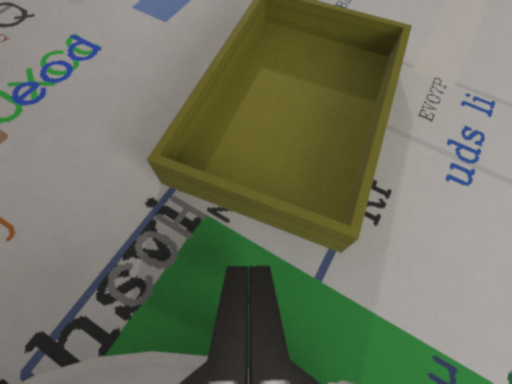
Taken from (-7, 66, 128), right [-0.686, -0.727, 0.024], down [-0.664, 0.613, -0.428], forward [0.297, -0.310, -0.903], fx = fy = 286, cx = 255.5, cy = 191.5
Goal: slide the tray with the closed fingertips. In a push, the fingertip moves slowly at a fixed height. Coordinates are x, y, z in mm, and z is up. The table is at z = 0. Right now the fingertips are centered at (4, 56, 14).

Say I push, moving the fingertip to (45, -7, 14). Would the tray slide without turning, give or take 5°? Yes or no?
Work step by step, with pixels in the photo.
The push goes from (248, 283) to (286, 129).
In the photo, it goes mostly up.
The center of mass is at (294, 104). Projected to the push's height, it's at (296, 95).
The push's line passes through the center of mass.
Pushing up, through the center of mass, slides it with almost no turn.
Answer: Yes

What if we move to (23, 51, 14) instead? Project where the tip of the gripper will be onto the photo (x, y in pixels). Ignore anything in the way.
(227, 239)

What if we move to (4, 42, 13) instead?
(274, 258)

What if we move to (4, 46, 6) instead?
(266, 269)

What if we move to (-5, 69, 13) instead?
(239, 328)

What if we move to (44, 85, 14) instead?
(126, 259)
